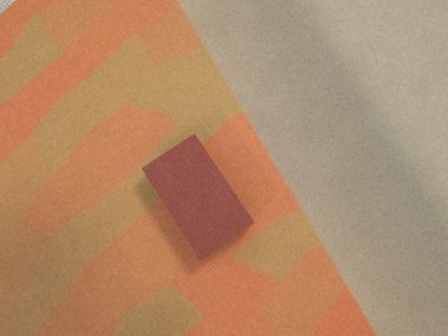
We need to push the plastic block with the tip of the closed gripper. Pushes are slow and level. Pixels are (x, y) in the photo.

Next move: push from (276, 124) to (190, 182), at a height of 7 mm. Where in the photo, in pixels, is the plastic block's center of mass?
(198, 196)

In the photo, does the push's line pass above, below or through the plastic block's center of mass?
Above it

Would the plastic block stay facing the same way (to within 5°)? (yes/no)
no
